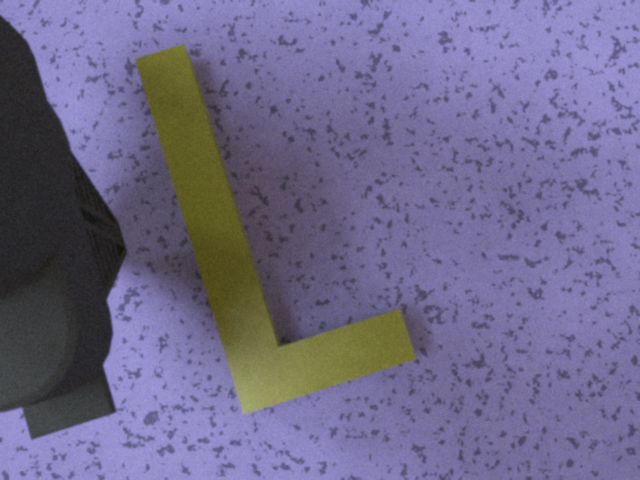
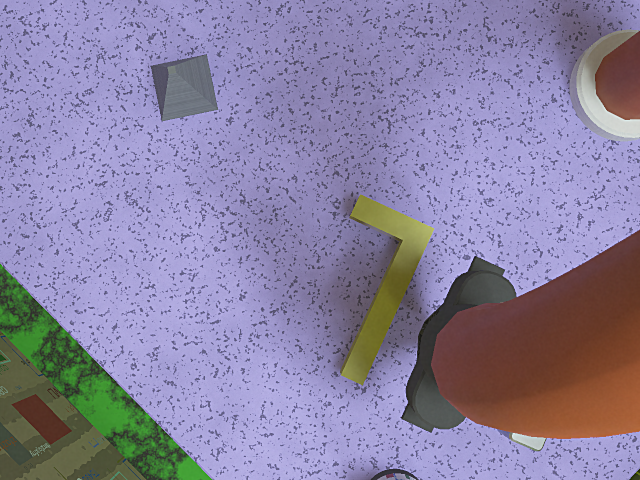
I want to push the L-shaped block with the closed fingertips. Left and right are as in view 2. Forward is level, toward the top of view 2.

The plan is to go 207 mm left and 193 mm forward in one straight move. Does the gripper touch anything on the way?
Yes.
